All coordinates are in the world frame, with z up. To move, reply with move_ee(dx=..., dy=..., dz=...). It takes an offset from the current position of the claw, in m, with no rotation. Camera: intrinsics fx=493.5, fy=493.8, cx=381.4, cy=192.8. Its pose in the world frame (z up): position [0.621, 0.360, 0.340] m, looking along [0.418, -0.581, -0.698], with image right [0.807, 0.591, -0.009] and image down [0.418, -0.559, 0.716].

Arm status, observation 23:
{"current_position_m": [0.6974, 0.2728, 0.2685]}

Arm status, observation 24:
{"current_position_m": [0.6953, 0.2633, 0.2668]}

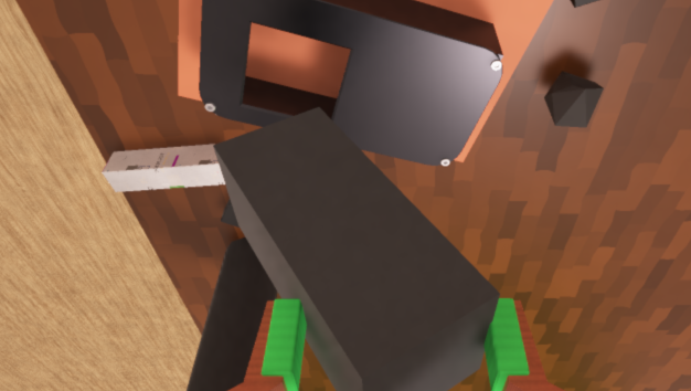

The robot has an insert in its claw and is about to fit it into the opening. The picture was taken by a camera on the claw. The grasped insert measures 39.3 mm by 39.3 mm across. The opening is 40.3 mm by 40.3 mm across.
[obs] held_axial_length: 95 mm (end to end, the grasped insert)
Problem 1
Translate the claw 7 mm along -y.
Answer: move_ee(dx=0.0000, dy=-0.0070, dz=0.0000)

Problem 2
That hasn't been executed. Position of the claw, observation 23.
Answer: [0.6974, 0.2728, 0.2685]

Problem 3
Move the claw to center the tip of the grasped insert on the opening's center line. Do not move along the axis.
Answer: move_ee(dx=-0.0040, dy=0.0065, dz=0.0000)
